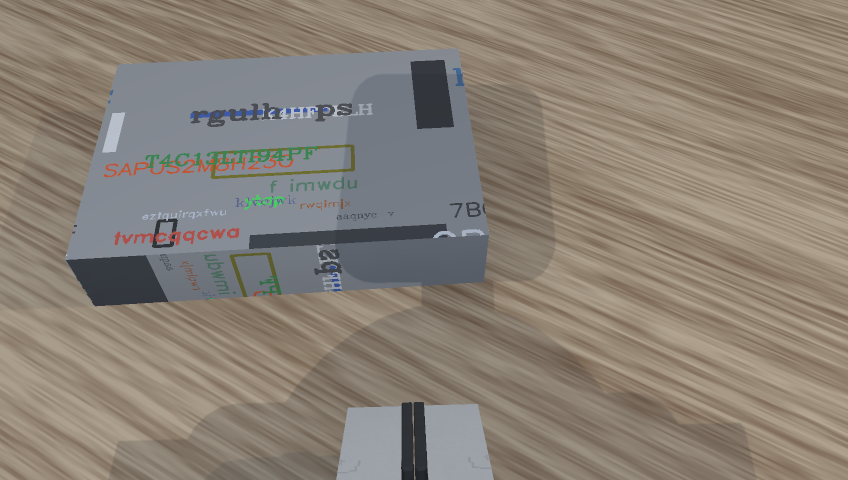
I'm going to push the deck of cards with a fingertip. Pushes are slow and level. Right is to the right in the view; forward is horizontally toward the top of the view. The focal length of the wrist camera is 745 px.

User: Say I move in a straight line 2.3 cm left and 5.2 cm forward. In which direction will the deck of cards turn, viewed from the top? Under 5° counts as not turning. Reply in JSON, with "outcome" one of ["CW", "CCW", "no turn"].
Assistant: {"outcome": "no turn"}

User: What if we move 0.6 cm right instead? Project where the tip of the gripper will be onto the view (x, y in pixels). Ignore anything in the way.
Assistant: (450, 433)

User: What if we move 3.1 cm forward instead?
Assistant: (414, 282)

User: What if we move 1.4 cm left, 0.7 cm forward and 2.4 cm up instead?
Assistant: (321, 327)
